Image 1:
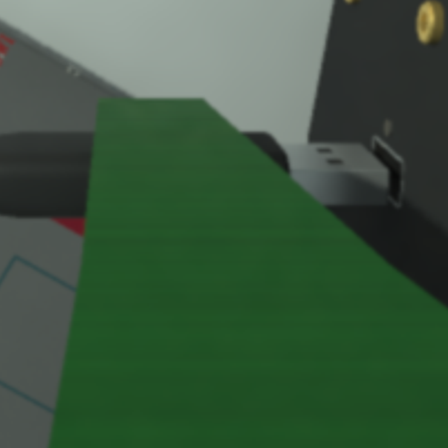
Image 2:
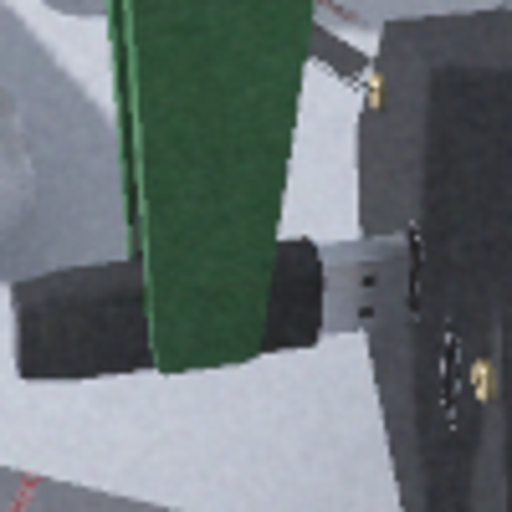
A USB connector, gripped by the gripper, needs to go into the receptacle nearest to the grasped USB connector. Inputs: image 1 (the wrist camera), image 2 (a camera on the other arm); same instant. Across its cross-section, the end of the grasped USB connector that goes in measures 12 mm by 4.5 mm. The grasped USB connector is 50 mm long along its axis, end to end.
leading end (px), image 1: x=374, y=173
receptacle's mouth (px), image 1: x=386, y=170
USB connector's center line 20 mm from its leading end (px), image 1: x=213, y=173
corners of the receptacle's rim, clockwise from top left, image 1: x=374, y=137, x=403, y=164, x=399, y=206, x=370, y=176
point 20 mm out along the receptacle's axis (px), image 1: x=224, y=164
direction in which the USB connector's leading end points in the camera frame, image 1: [1.00, 0.00, 0.00]
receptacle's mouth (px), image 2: x=413, y=270
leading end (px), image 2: x=405, y=278
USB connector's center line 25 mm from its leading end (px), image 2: x=214, y=304
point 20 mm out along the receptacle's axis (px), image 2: x=260, y=288
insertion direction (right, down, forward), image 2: [0.98, -0.08, 0.20]
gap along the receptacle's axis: 1.2 mm
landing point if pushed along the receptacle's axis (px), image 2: x=414, y=277
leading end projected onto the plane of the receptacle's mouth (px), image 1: x=384, y=174
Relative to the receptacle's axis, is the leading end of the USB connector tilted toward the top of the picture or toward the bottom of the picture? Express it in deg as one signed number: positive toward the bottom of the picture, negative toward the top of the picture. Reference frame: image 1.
-2
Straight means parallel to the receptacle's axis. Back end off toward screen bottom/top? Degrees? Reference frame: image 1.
Toward screen bottom, 2°
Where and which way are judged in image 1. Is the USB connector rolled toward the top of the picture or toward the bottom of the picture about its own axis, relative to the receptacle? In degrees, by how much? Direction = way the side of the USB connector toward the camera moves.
0 degrees
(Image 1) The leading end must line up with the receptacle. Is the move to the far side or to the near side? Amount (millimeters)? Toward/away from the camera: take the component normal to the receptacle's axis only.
0.8 mm to the near side
